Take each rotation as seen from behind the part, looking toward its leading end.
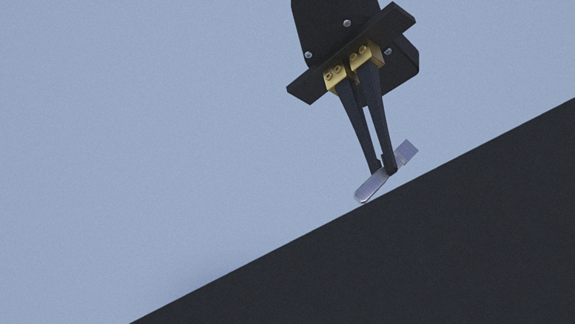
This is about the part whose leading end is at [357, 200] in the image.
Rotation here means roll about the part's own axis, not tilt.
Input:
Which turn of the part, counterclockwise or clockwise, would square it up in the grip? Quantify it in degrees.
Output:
Counterclockwise, 10°
